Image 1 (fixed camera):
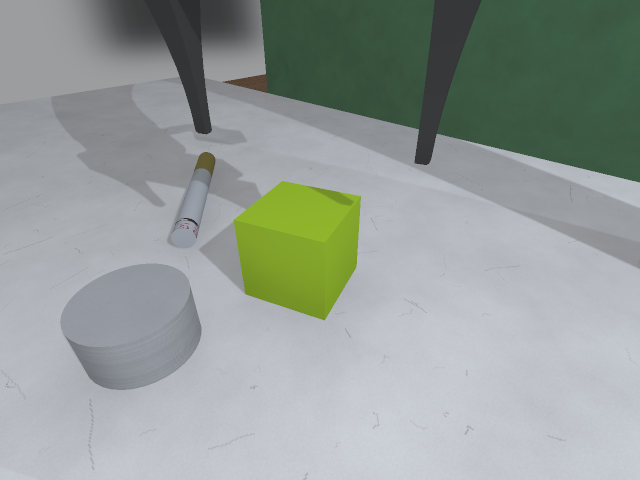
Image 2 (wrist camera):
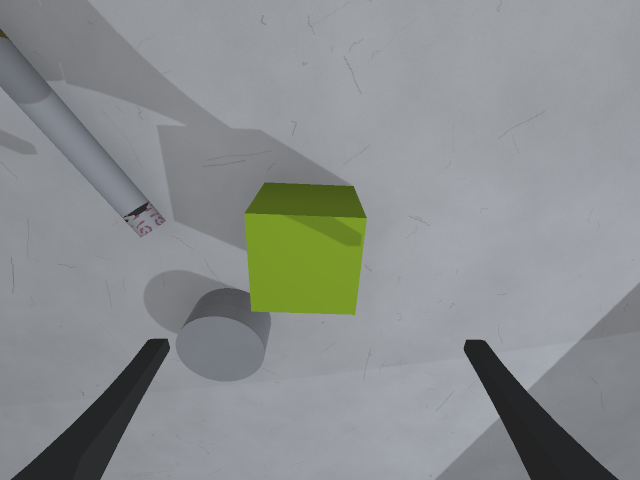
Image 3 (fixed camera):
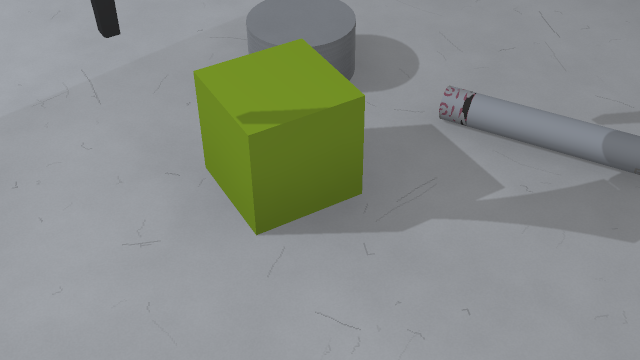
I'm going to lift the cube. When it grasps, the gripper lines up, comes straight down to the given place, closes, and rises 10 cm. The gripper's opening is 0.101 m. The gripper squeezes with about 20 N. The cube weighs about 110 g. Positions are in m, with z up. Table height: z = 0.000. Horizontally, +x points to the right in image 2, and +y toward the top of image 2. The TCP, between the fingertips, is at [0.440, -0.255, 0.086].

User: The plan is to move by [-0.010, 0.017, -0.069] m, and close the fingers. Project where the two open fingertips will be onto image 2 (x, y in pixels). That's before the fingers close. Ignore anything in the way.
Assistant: [203, 221] and [394, 222]

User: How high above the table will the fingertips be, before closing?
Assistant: 0.018 m

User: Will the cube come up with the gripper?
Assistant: Yes.
